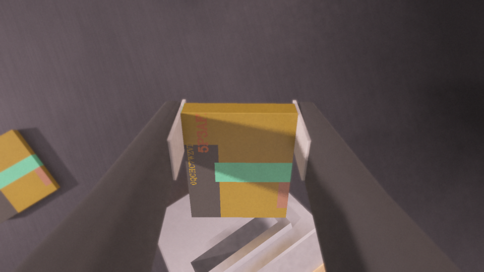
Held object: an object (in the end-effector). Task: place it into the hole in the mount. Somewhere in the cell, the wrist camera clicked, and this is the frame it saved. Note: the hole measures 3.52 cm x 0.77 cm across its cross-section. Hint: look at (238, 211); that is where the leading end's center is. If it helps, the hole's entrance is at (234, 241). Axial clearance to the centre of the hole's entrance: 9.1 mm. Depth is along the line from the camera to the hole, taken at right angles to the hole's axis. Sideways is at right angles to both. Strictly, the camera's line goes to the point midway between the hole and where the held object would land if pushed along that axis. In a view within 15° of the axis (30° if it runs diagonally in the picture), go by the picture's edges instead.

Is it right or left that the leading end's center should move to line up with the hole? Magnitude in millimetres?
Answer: Left, 6.5 mm
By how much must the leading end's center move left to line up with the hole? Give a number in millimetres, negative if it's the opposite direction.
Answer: 6.5
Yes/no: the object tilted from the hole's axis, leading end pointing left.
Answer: Yes
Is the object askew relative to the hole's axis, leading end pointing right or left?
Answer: Left
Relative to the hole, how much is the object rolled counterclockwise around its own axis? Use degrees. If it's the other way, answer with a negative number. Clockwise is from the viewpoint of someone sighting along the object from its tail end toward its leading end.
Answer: -29
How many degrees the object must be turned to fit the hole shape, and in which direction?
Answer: 29° counterclockwise
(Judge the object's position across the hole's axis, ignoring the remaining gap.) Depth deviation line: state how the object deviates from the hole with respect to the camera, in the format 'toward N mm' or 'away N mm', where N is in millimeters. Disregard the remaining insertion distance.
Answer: away 4.6 mm
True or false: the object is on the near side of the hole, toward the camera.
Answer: False
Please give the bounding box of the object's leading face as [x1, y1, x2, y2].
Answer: [191, 204, 285, 217]
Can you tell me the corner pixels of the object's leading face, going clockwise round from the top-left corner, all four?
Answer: (194, 204), (283, 204), (285, 217), (191, 217)
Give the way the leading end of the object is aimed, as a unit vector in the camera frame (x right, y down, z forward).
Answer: [-0.01, 0.85, 0.52]
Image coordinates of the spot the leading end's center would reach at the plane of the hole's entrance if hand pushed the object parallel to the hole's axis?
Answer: (245, 224)
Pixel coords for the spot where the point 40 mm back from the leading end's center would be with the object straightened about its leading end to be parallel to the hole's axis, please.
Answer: (201, 130)
